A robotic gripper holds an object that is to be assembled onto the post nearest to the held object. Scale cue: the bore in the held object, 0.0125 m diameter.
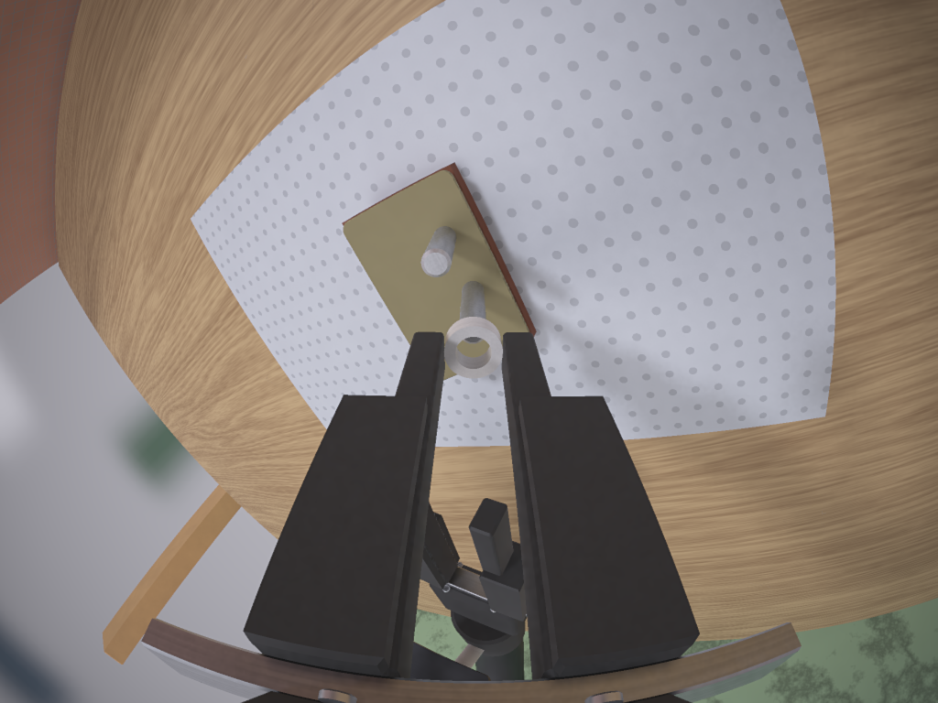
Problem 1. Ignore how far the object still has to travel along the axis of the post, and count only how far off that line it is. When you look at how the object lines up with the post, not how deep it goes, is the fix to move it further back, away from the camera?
No

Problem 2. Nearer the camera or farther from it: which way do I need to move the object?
Nearer the camera.
